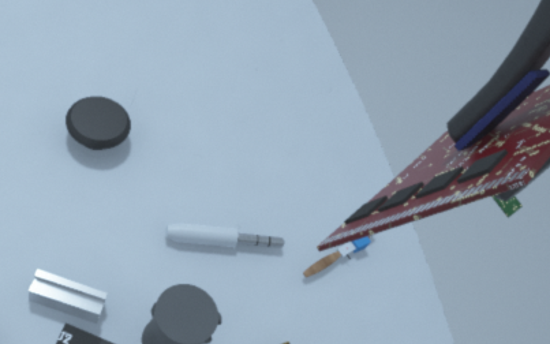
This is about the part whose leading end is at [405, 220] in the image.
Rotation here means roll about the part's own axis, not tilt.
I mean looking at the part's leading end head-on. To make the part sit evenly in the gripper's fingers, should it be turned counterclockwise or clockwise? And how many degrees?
counterclockwise, 18 deg
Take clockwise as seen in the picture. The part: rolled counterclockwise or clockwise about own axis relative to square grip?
clockwise
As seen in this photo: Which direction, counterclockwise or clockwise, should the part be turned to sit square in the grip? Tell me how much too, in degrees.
counterclockwise, 18 deg
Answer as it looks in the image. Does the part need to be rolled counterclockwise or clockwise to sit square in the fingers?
counterclockwise
